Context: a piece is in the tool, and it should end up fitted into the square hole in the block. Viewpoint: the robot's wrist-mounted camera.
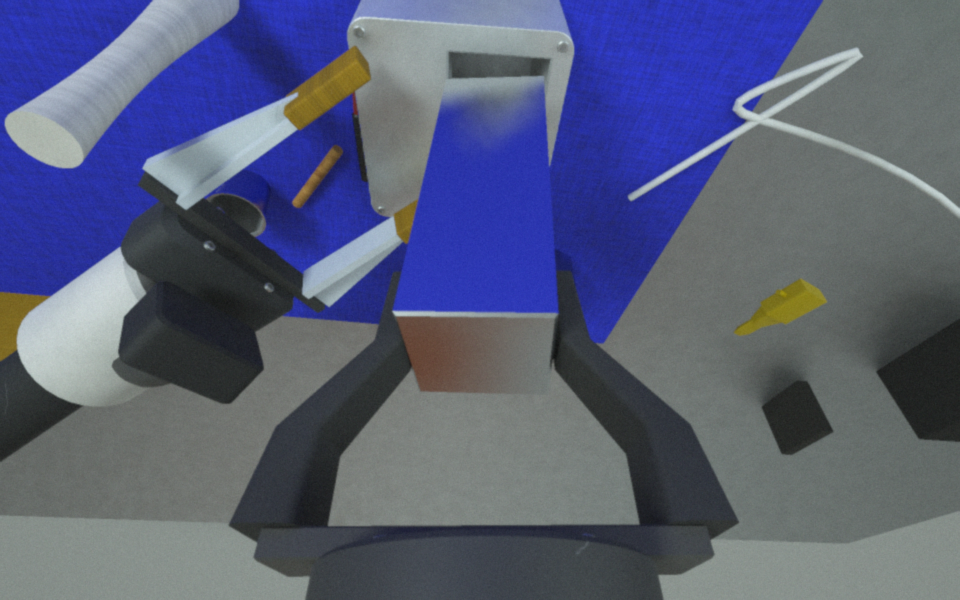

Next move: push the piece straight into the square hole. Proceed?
Not yet. Swing the piece's back end 4° right, pivoting on its leading end. Turn it 7° clockwise, as seen from its back end. Then push it straight in.
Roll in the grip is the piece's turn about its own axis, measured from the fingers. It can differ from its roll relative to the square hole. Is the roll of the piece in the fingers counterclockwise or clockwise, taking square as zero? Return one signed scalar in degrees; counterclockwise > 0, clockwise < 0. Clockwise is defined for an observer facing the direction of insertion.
3
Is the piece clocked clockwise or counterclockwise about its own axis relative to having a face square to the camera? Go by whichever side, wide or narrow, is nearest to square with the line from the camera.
Counterclockwise
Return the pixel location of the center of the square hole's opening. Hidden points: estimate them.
(495, 105)
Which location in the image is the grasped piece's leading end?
(496, 122)
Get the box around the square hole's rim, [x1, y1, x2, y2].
[447, 52, 550, 150]
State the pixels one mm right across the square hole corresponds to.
2.2
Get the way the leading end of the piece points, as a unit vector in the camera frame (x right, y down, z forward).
[0.06, -0.77, 0.64]
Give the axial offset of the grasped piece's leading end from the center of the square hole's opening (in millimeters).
15.4
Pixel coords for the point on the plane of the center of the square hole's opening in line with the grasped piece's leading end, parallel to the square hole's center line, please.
(495, 104)
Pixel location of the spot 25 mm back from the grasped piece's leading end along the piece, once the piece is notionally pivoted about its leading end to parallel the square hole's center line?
(497, 154)
